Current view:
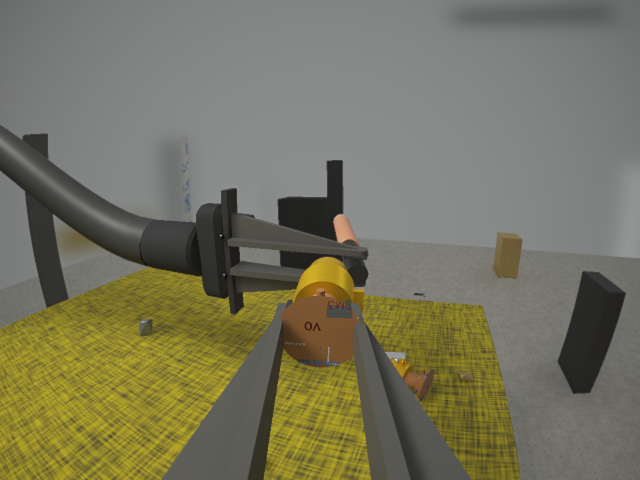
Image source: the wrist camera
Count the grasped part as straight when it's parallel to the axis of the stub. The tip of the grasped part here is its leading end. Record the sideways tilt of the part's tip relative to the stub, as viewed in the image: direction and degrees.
Right, 4.4°
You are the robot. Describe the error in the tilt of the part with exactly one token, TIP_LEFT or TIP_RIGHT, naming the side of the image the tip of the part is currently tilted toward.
TIP_RIGHT
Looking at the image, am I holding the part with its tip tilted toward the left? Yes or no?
No
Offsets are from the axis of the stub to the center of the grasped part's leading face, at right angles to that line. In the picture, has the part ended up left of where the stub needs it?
Yes
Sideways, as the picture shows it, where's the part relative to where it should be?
Too far left
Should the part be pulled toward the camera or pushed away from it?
pushed
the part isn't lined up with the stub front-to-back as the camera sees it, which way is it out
forward, toward the camera
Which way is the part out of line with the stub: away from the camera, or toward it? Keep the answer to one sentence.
It is out of line toward the camera.
